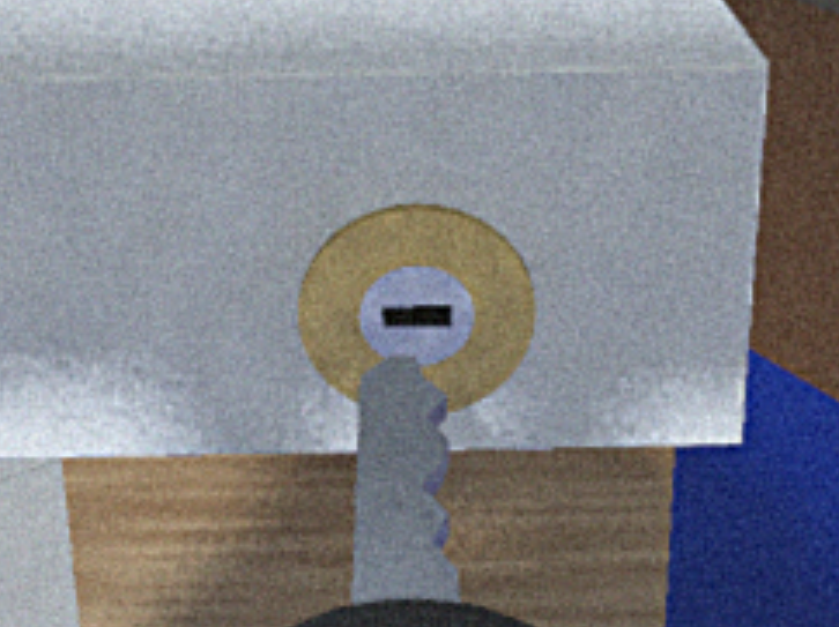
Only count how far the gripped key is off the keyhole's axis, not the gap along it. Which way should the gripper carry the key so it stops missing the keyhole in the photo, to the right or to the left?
It should carry it to the right.
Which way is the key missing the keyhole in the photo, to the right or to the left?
It's missing it to the left.
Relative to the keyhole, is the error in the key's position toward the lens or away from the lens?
Toward the lens
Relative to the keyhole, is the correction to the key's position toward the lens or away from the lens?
Away from the lens
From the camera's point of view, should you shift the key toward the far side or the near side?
The far side
